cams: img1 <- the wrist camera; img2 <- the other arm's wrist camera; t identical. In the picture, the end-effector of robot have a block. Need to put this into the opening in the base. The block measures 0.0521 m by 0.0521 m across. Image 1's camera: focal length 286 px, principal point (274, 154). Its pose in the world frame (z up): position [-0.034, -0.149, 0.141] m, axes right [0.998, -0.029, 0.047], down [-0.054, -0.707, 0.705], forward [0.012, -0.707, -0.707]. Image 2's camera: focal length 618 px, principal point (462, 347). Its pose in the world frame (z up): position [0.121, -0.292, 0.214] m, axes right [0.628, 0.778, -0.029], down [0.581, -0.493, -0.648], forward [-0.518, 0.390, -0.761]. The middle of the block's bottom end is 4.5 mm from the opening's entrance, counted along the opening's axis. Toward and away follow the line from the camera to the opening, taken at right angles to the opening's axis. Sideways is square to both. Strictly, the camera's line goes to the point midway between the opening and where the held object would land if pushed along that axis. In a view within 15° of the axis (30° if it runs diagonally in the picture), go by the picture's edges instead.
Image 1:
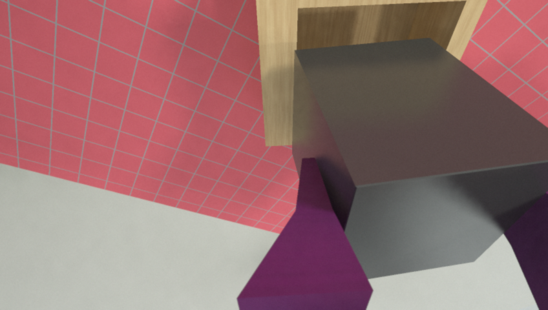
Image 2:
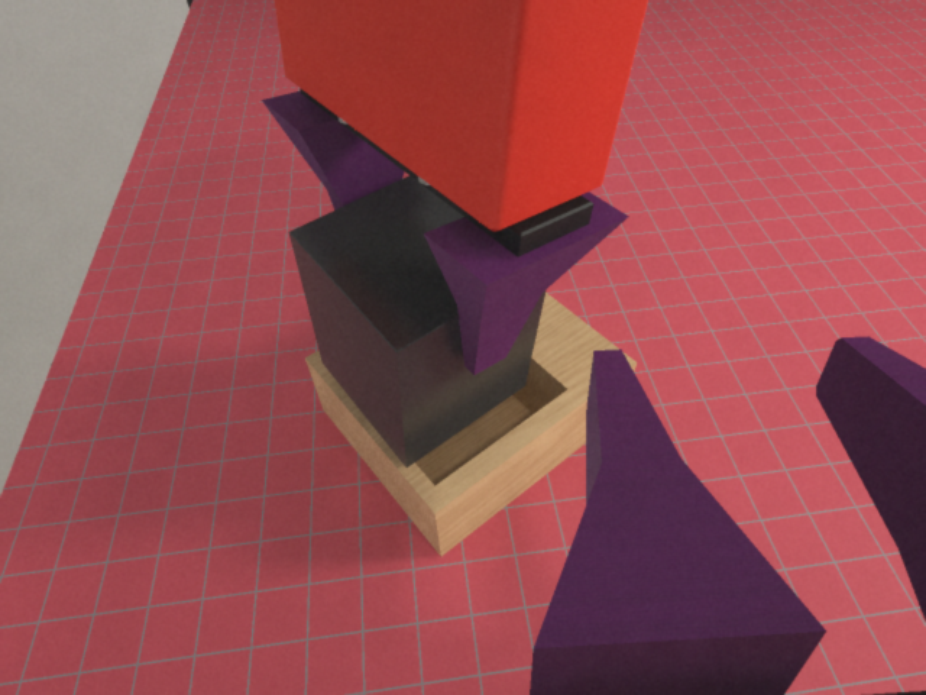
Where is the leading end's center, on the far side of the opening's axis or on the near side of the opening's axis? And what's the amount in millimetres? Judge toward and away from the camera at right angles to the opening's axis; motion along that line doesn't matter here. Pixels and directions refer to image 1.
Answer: 4.0 mm to the far side
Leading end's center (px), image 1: (351, 102)
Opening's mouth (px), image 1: (365, 80)
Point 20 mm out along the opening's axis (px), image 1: (380, 107)
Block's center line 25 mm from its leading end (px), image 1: (374, 139)
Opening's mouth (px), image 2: (450, 381)
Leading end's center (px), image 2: (423, 375)
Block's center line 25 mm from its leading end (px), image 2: (422, 332)
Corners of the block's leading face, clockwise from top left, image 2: (322, 363), (437, 298), (525, 386), (406, 468)
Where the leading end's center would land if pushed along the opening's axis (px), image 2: (424, 382)
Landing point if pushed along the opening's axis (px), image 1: (349, 96)
